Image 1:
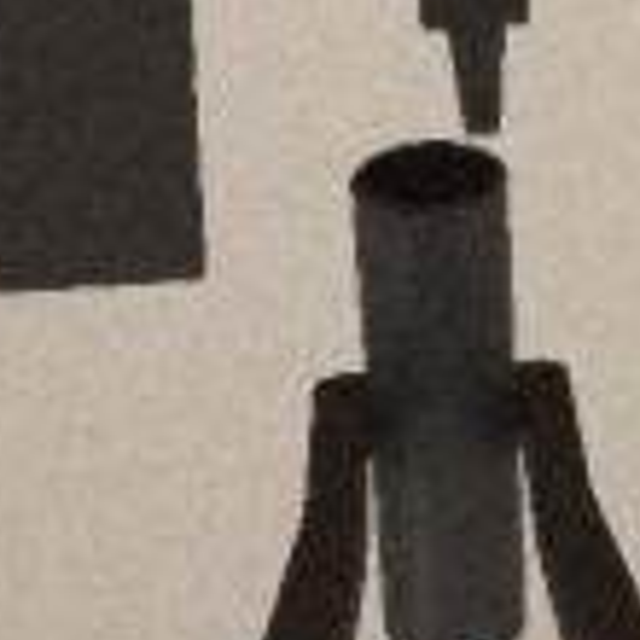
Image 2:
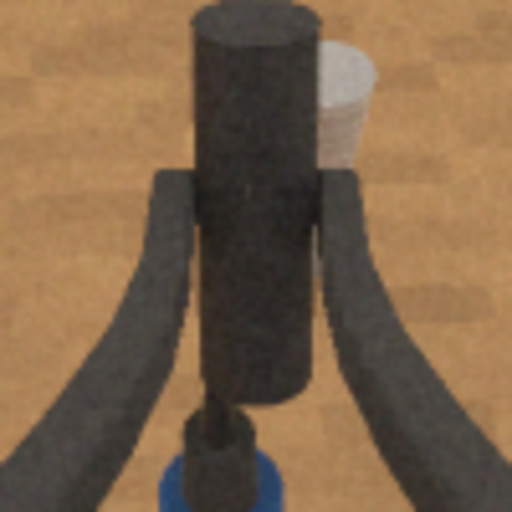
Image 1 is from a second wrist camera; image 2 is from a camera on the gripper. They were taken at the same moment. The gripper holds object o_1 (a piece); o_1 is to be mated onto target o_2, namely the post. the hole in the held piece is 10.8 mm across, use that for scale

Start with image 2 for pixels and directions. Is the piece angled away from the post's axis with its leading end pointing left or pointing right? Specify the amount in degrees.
Left, 1 degree
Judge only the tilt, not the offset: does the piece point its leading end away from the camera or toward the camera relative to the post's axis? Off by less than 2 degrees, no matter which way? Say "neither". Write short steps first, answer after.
If it were straight, the piece would be seen about 35° from end-on
It's seen about 53° from end-on
Its tail end leans 53 - 35 = 18° away from the camera, so its leading end points toward the camera
Answer: Toward
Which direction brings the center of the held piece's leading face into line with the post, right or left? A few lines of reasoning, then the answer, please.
Leading end at (256, 373), post at (216, 391)
Gap along the axis ≈ 2.9 mm
Pushed straight on, it lands at (256, 388)
Its miss has a component of 39.7 px right
Scale that way ≈ 8.67 px/mm
Offset = 39.7 / 8.67 = 4.6 mm
Answer: Left
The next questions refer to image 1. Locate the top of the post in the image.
(482, 134)
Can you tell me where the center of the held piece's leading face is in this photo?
(428, 173)
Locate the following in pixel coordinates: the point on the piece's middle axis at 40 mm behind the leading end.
(453, 587)
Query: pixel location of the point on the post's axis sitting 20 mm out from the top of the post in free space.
(499, 385)
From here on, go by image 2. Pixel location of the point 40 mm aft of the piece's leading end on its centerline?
(256, 48)
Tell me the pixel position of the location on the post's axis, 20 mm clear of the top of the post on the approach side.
(211, 281)
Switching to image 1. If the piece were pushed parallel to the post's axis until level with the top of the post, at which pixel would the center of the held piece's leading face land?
(426, 137)
